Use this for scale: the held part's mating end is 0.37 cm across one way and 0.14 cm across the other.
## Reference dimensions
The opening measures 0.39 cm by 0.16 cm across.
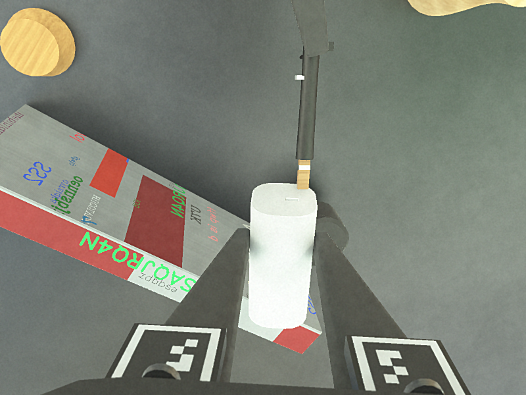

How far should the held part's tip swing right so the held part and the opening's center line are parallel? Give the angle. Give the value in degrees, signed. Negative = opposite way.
-1
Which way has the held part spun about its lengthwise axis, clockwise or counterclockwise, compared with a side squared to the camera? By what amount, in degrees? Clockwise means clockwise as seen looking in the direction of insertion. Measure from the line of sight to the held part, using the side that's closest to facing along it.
Unclear from this view: somewhere between 16° clockwise and 26° counterclockwise. I'd look again from closer, or from another side.
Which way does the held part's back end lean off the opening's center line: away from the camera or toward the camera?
Away
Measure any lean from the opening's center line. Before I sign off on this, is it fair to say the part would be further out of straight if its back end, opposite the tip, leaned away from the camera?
Yes
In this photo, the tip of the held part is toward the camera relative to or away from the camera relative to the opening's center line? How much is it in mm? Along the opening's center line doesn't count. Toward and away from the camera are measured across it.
Away, 6.2 mm
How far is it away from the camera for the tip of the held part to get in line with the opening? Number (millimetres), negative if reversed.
-6.2
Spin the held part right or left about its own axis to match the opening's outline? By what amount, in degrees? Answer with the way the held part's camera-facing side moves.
Hard to tell from this view: somewhere between 19° left and 23° right. A closer look or another angle would help.
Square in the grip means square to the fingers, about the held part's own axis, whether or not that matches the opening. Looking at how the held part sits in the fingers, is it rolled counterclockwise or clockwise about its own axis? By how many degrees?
Unclear from this view: somewhere between 8° clockwise and 35° counterclockwise. I'd look again from closer, or from another side.
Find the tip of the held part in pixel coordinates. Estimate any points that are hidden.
(302, 188)
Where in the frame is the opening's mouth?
(292, 199)
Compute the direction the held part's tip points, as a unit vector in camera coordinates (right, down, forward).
[-0.04, 0.97, 0.25]
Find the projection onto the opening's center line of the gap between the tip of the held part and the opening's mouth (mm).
1.0 mm
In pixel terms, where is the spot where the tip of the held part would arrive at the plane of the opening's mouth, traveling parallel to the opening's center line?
(302, 191)
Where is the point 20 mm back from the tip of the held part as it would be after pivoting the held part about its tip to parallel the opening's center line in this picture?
(307, 130)
